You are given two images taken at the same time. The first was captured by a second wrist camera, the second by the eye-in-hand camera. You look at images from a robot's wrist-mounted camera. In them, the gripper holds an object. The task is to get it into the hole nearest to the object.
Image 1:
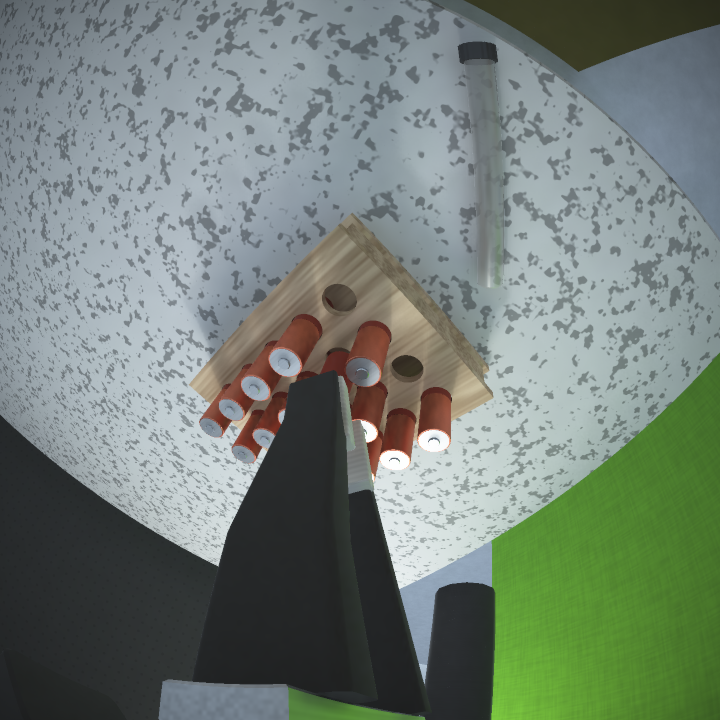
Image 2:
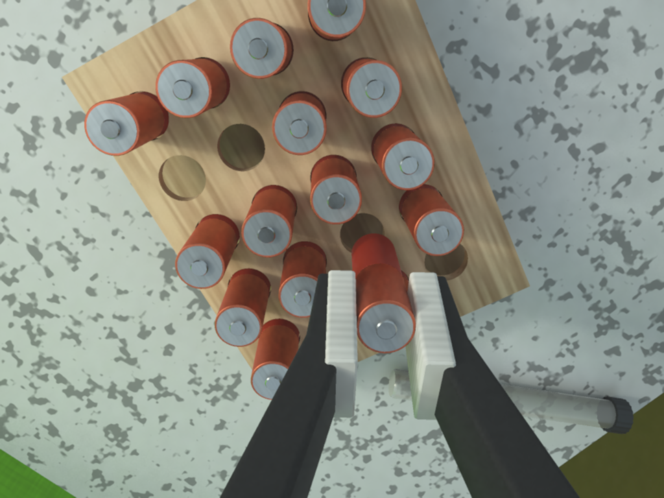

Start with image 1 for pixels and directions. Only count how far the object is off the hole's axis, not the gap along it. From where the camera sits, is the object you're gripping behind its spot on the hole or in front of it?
In front
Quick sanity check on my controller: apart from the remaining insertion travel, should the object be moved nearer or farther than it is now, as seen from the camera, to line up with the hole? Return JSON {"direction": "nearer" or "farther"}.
{"direction": "farther"}
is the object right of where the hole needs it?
yes
